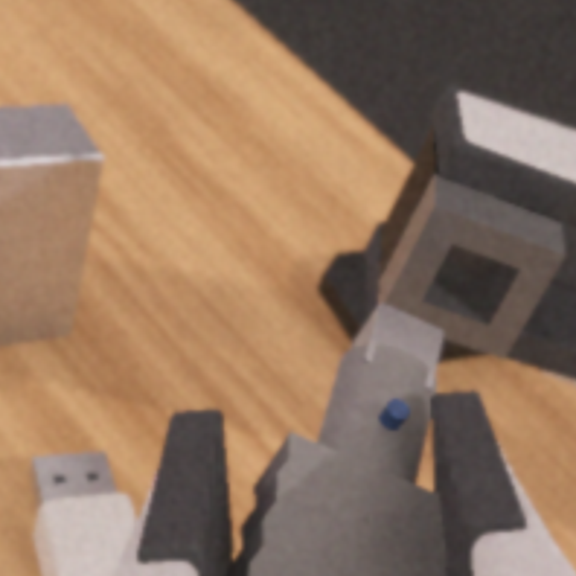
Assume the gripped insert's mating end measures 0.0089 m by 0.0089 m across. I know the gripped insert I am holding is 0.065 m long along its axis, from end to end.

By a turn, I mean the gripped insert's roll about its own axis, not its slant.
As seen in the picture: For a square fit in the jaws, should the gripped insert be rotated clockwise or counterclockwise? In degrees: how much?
25 deg counterclockwise
